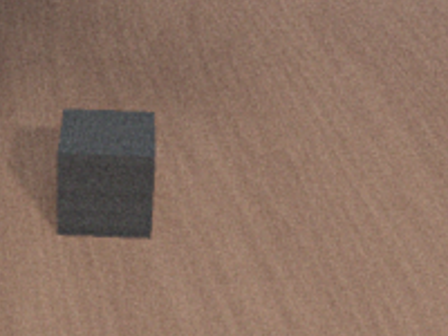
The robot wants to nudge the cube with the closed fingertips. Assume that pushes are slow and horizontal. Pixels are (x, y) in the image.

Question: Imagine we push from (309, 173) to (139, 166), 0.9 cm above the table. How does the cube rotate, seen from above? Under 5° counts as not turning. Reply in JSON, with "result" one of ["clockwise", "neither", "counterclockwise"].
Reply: {"result": "counterclockwise"}
